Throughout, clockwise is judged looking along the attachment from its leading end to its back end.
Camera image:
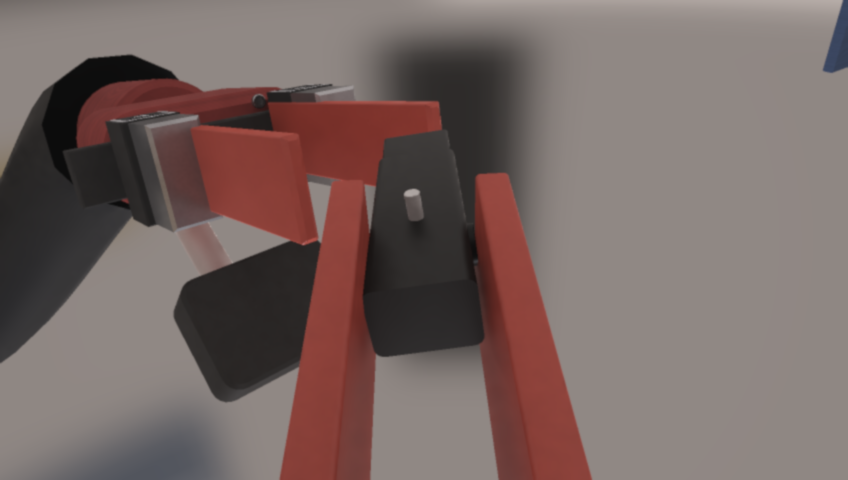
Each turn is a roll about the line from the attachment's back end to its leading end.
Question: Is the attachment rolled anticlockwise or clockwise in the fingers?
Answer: clockwise
